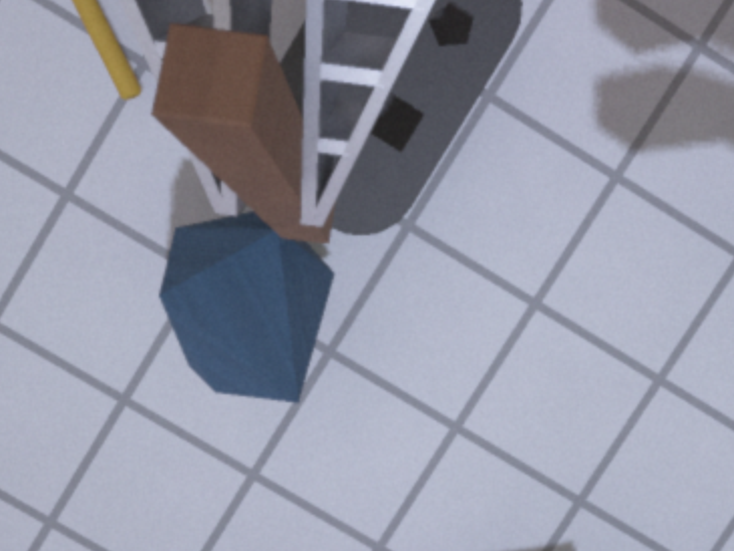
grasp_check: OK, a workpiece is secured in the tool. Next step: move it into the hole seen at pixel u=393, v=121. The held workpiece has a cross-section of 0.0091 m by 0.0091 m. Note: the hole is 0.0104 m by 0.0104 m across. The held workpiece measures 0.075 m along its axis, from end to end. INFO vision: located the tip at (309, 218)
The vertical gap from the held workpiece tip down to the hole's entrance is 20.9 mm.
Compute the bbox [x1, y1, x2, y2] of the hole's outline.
[361, 89, 425, 153]
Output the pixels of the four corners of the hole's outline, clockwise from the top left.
(385, 89), (425, 113), (401, 153), (361, 128)
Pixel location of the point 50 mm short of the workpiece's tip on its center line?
(261, 148)
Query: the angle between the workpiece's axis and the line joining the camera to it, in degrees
12.4 degrees
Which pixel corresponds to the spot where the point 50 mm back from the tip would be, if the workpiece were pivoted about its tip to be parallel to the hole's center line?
(245, 257)
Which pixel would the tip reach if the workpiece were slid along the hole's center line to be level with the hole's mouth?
(324, 209)
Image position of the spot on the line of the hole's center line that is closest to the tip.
(388, 116)
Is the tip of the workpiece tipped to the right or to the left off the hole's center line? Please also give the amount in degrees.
Left, 2.1 degrees
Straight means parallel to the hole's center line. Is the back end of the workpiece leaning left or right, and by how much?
Right, 2.1°
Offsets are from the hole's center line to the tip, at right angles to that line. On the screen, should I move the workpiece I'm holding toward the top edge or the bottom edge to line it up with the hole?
top
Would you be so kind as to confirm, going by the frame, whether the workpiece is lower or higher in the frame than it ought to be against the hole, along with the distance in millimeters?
Lower, 19.8 mm
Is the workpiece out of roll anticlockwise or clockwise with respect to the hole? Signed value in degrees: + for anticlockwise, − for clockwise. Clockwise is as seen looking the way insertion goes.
24.2
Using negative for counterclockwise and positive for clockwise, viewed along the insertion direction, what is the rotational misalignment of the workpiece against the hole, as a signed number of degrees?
-24.2°
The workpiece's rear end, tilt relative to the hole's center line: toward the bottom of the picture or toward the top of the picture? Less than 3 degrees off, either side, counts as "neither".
Up
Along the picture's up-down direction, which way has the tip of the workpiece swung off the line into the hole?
Downward
